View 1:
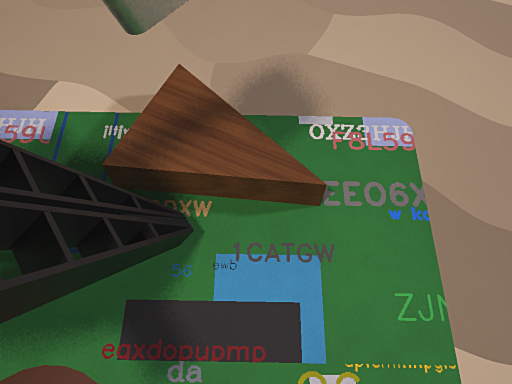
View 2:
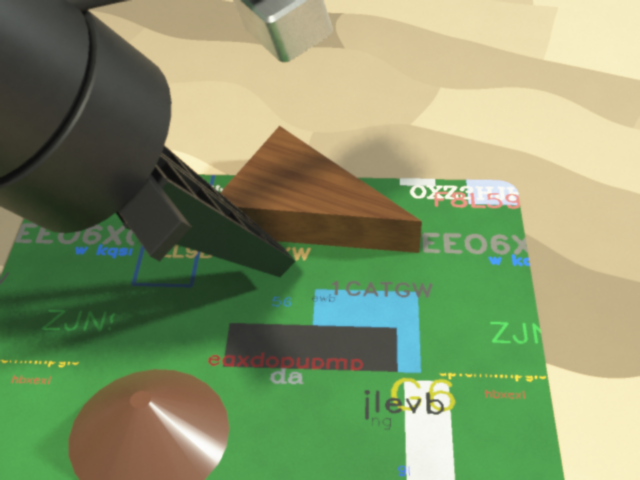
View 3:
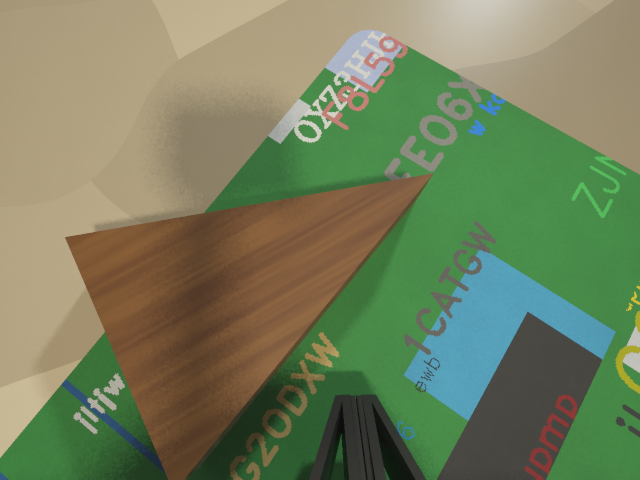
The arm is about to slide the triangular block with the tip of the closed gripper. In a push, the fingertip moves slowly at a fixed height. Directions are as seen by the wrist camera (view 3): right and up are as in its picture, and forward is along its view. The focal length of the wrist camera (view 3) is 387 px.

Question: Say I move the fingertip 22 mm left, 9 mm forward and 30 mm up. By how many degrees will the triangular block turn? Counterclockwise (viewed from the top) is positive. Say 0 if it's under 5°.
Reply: 15

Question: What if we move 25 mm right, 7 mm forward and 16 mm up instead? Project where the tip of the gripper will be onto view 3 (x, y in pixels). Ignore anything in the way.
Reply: (440, 343)

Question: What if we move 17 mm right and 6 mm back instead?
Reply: (423, 421)

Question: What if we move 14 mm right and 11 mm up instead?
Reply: (408, 371)

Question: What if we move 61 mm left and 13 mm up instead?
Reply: (129, 364)
